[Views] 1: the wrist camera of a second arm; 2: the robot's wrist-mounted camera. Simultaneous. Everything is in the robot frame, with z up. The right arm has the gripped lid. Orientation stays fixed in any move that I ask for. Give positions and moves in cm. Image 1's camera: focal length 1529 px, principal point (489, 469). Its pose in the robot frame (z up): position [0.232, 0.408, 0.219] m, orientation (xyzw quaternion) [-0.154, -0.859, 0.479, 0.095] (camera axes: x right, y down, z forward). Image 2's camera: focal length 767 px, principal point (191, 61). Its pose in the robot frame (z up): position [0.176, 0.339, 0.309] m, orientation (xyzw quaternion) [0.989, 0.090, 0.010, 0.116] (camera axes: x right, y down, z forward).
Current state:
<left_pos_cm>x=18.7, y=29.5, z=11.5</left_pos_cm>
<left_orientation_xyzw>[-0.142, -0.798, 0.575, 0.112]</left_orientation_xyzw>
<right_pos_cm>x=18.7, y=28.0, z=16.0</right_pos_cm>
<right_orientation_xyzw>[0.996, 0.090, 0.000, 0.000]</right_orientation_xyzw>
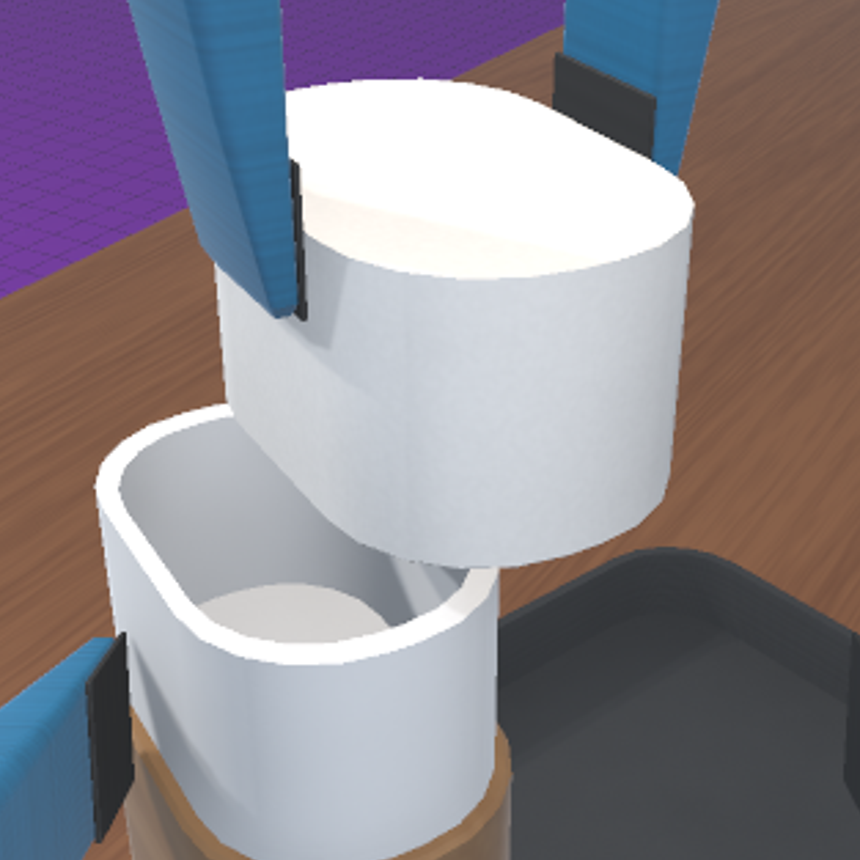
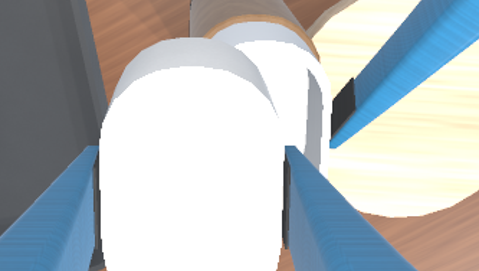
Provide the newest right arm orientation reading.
[0.996, 0.090, 0.000, 0.000]
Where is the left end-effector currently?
x=18.7, y=29.5, z=11.5
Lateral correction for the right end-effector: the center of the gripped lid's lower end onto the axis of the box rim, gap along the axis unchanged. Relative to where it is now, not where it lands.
x=1.7, y=0.3, z=0.0
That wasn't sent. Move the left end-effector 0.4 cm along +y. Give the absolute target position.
x=18.7, y=29.9, z=11.5
